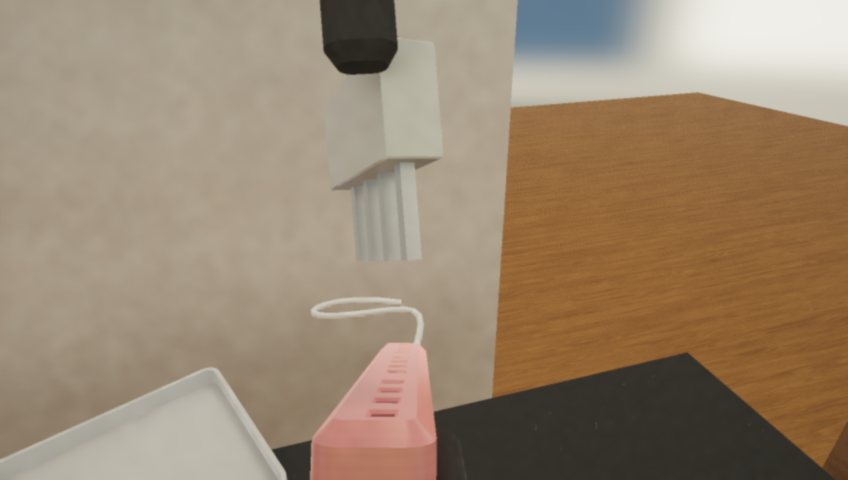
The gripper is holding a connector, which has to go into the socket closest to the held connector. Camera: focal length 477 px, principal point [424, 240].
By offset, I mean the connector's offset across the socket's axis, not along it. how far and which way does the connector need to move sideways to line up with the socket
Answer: 1.0 mm right
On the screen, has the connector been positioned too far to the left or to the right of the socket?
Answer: It has been positioned too far to the left.
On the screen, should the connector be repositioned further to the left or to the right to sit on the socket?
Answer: It should be repositioned further to the right.
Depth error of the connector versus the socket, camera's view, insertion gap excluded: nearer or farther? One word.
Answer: farther
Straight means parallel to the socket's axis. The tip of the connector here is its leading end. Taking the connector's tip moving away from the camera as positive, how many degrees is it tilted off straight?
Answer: 6°
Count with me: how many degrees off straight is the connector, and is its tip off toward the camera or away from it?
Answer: 6 degrees, away from the camera.
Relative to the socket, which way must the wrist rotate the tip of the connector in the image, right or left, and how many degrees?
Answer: Left, 5 degrees
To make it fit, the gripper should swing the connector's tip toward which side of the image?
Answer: Left
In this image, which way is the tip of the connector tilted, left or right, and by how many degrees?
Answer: Right, 5 degrees
